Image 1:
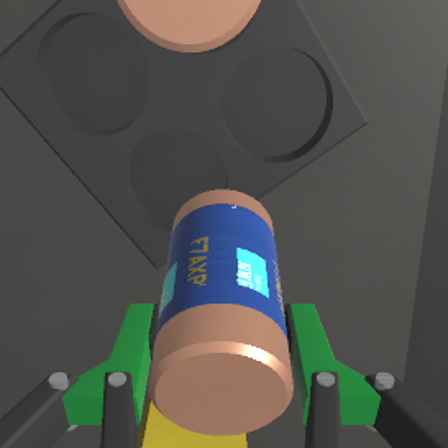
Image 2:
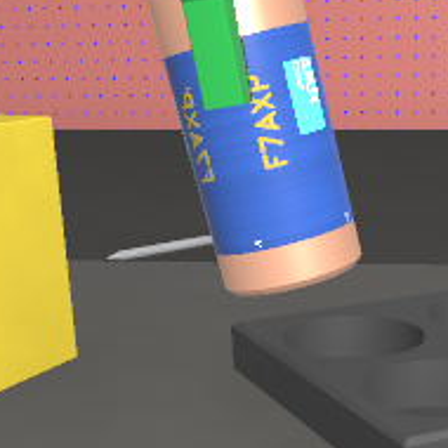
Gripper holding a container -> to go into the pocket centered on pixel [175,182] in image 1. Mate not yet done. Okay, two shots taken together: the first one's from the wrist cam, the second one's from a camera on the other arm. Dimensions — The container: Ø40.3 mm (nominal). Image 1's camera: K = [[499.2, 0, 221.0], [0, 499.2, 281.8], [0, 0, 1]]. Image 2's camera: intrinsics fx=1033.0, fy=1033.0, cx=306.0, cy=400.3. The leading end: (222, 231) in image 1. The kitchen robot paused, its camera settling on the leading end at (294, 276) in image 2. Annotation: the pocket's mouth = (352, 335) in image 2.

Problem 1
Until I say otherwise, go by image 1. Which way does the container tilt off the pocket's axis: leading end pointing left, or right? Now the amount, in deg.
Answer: Left, 1 degree

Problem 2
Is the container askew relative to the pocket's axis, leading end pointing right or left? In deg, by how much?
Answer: Left, 1 degree

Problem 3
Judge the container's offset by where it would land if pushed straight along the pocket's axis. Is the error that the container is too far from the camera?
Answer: Yes

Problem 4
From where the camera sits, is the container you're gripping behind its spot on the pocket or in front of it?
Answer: Behind

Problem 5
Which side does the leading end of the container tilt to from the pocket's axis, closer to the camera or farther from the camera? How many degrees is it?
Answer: Closer, 13 degrees

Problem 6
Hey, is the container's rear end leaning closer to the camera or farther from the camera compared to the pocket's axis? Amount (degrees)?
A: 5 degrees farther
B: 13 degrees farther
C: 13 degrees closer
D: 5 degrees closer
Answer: B

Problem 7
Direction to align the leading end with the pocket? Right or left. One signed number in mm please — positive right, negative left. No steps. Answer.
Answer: -22
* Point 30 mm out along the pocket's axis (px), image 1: (169, 204)
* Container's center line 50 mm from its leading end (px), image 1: (221, 316)
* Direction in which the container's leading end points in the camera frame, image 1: [0.01, -0.63, 0.77]
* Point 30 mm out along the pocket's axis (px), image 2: (352, 240)
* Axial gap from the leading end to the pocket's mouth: 24 mm
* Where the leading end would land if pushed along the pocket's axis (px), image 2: (297, 354)
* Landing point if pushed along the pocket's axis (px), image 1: (222, 212)
